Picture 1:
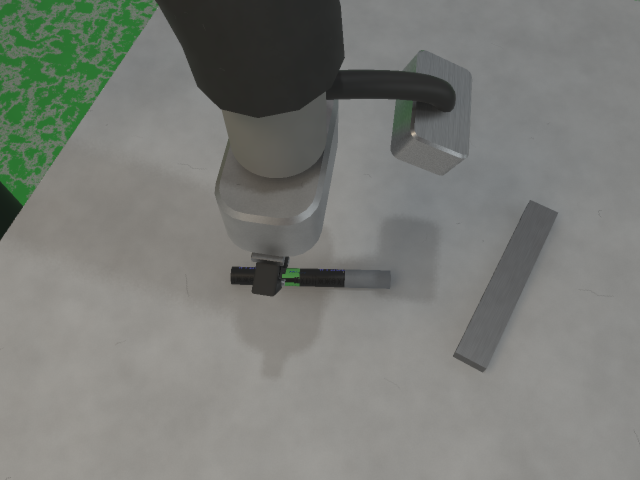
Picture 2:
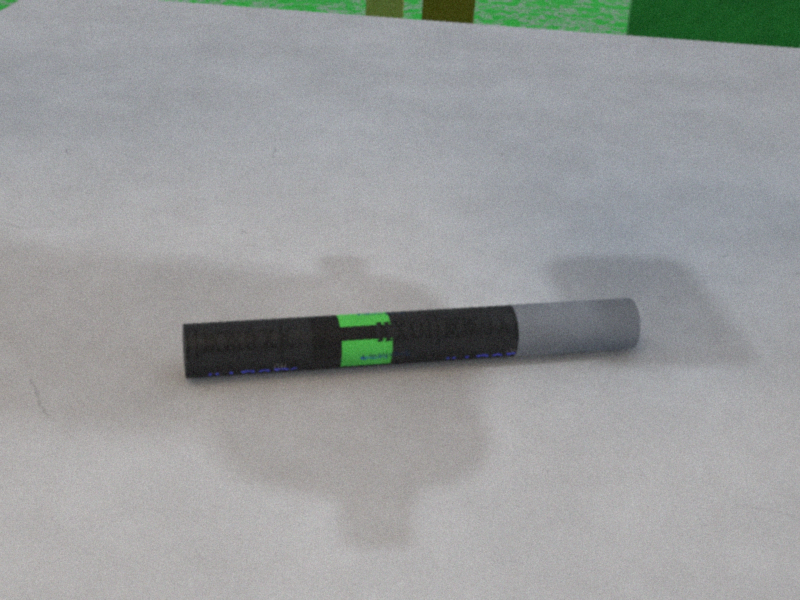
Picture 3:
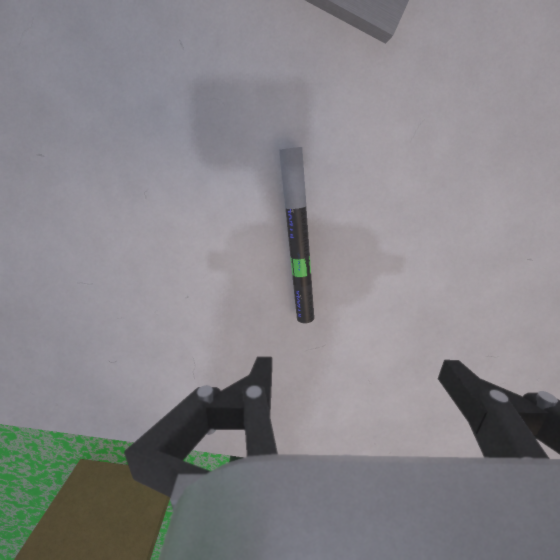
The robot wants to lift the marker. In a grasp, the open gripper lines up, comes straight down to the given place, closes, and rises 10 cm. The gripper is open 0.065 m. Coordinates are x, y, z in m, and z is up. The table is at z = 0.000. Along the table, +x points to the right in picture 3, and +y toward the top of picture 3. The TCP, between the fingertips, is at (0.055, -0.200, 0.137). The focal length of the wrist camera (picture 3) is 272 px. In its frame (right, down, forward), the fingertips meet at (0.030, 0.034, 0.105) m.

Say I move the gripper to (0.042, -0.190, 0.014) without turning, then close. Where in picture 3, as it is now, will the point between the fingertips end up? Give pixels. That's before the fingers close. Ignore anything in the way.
(301, 247)

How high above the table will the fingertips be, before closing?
0.014 m

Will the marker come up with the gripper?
No

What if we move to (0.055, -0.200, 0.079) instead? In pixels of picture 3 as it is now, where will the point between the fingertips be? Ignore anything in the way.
(331, 298)

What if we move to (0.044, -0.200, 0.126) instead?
(324, 349)

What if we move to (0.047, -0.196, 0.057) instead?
(312, 276)

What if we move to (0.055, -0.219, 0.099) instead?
(334, 345)
